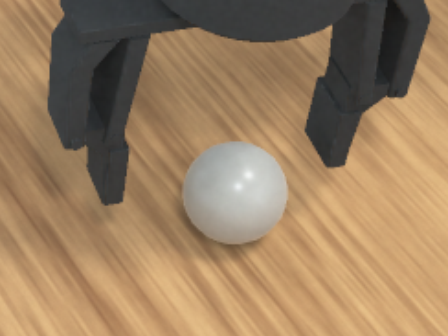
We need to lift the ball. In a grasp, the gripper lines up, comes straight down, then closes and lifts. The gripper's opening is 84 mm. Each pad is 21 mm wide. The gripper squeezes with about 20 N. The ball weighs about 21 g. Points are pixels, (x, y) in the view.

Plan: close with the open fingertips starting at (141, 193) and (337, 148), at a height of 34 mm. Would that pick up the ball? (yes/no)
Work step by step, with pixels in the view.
Way in: clear.
The fingers overlap it by 7 mm from their tips.
They meet a corner or a slope.
That's too steep for friction to hold.
Answer: no
